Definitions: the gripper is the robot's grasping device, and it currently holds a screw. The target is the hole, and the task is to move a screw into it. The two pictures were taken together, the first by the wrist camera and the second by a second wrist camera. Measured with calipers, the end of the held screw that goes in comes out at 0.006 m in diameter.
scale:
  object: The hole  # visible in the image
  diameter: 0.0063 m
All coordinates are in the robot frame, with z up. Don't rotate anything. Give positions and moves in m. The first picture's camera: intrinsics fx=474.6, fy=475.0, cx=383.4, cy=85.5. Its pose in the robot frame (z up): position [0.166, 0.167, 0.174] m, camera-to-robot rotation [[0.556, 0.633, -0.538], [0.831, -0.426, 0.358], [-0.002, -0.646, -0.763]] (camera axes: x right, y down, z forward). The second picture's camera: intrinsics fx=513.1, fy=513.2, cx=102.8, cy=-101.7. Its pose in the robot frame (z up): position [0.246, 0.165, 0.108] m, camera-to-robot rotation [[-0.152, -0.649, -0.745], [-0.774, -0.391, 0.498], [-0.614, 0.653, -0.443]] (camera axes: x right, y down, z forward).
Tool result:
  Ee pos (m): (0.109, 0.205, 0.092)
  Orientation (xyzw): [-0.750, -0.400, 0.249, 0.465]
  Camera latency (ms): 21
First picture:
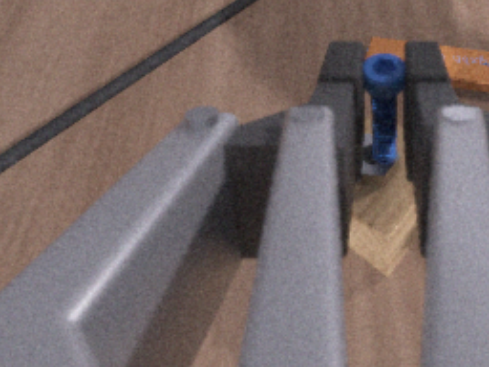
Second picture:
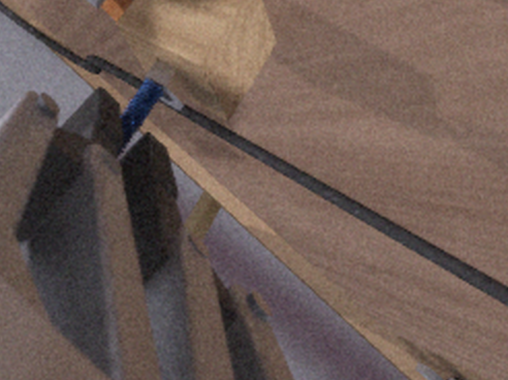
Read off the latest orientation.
[-0.750, -0.400, 0.249, 0.465]

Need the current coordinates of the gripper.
(0.109, 0.205, 0.092)
